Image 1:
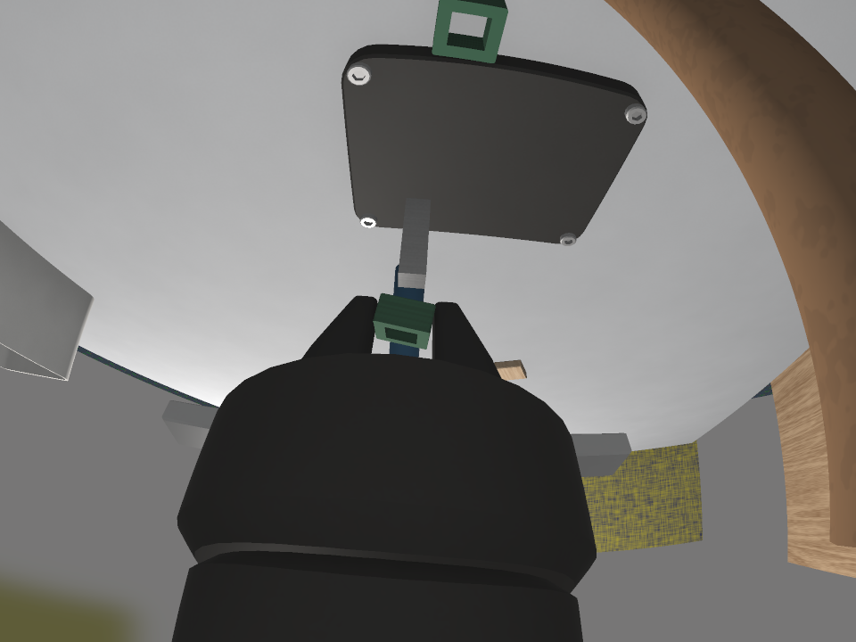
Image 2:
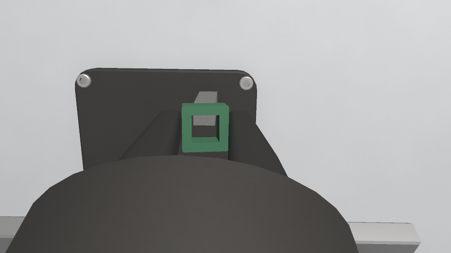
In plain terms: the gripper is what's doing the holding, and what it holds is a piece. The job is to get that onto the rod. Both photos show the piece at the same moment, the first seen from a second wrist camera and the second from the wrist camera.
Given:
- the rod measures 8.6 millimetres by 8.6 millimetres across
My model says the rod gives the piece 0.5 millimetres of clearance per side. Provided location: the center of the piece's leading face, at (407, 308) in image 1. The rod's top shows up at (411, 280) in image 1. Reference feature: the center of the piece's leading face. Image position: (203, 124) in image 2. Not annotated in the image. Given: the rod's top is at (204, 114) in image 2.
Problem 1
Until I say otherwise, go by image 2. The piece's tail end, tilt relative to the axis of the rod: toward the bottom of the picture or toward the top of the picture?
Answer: up
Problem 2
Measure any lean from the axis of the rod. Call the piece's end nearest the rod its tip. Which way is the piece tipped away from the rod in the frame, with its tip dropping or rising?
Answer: dropping
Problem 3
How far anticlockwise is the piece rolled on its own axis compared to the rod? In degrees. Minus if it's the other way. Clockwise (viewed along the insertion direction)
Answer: 0
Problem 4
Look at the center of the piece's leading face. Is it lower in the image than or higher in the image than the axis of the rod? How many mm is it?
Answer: lower, 1 mm
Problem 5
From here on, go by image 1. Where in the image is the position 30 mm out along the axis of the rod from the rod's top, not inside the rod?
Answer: (404, 371)
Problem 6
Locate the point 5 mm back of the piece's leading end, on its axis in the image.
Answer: (404, 324)
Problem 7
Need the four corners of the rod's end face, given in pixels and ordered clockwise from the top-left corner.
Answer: (398, 272), (426, 274), (424, 288), (398, 286)
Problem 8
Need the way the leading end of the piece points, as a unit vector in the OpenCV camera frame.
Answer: [0.21, -0.91, 0.36]
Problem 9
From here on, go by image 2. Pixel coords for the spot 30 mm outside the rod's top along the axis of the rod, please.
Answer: (197, 137)
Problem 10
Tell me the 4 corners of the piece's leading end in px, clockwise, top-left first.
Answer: (180, 103), (225, 102), (224, 145), (181, 146)
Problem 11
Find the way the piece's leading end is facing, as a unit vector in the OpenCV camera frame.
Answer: [-0.15, -0.18, 0.97]
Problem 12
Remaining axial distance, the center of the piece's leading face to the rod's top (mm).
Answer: 11 mm
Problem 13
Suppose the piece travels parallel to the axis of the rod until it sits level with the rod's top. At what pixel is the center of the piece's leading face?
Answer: (205, 117)
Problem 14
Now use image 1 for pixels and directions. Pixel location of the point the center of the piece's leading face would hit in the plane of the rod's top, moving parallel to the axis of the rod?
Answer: (410, 278)
